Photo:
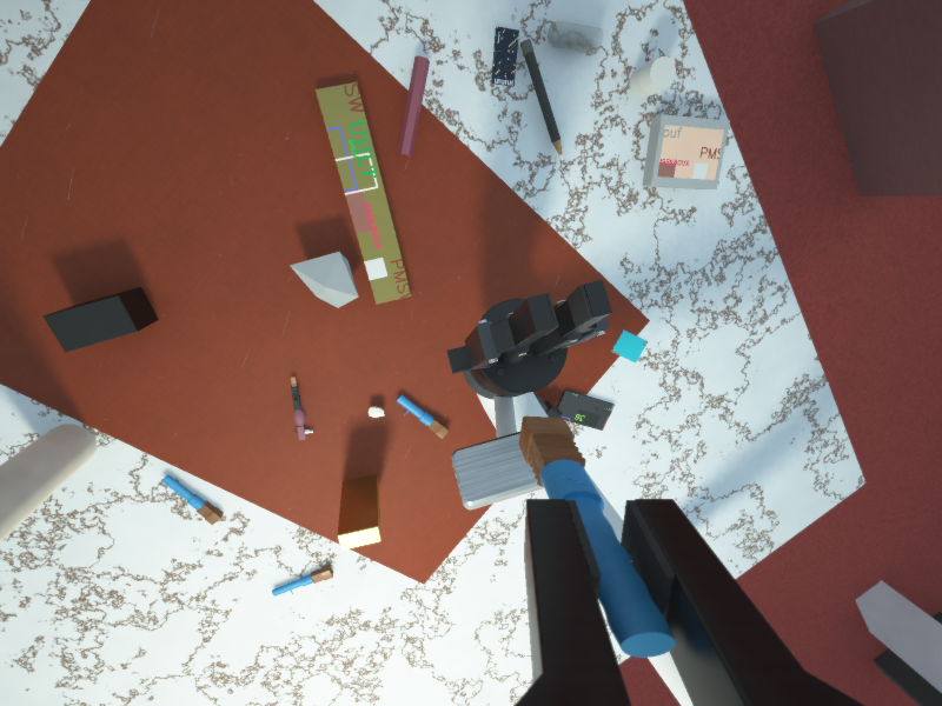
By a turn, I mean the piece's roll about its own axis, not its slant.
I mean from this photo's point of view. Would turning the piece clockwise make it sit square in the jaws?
no
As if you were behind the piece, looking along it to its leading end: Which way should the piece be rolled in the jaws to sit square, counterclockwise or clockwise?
counterclockwise
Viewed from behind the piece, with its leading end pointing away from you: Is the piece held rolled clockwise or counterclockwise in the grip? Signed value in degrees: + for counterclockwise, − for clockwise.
-5.7
